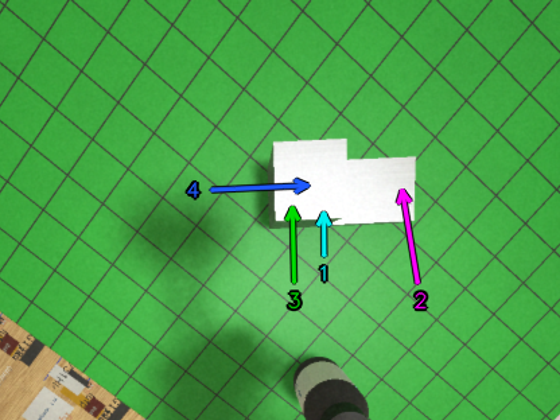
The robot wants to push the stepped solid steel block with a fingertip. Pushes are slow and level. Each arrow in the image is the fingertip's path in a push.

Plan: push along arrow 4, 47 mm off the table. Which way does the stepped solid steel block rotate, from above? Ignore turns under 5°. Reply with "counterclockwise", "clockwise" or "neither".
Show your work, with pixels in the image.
The push goes from (212, 189) to (306, 185).
In the image, it goes mostly right.
The center of mass is at (321, 191). Projected to the push's height, it's at (328, 185).
The push's line passes through the center of mass.
Pushing right, through the center of mass, slides it with almost no turn.
Answer: neither
